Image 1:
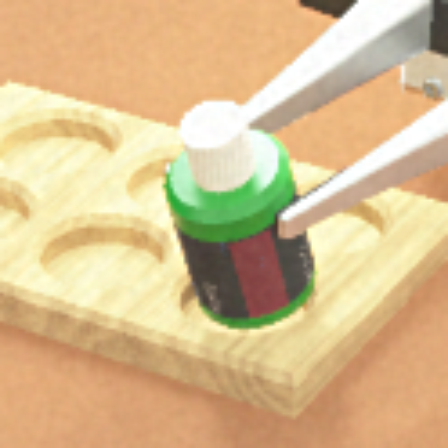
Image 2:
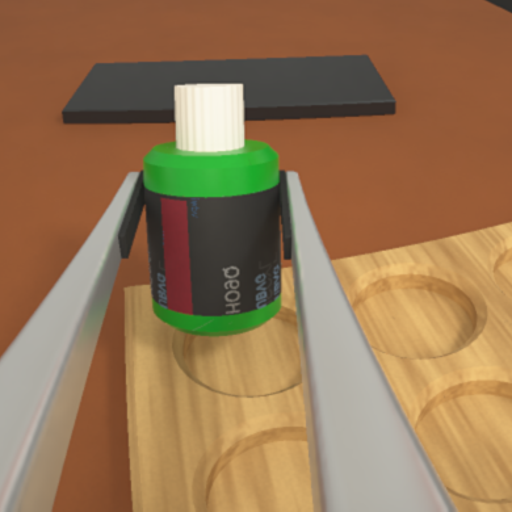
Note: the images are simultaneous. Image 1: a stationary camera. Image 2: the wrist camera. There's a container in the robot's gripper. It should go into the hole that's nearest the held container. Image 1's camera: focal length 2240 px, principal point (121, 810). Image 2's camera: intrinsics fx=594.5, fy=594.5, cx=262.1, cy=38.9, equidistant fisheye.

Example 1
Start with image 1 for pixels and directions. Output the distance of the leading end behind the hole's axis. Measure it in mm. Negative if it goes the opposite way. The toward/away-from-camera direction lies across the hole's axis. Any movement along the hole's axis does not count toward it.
-7

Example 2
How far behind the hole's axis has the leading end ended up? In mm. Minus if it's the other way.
-7

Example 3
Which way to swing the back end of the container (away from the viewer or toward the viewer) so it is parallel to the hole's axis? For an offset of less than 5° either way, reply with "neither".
away

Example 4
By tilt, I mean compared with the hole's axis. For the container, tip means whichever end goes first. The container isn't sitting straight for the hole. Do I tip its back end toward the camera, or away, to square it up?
Away

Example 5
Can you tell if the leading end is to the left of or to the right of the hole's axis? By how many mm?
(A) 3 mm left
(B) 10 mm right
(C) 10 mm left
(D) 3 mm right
D

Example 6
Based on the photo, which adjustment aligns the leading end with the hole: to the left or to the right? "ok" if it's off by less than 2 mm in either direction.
left
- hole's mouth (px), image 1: (243, 293)
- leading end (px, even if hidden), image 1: (258, 289)
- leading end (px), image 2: (217, 312)
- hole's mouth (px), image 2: (250, 338)
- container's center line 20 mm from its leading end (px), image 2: (213, 222)
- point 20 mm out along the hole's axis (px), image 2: (246, 266)
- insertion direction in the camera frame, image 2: [0.02, 0.96, 0.29]
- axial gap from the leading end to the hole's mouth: 5 mm
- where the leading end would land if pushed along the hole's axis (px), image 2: (219, 329)
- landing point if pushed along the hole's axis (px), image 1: (257, 309)
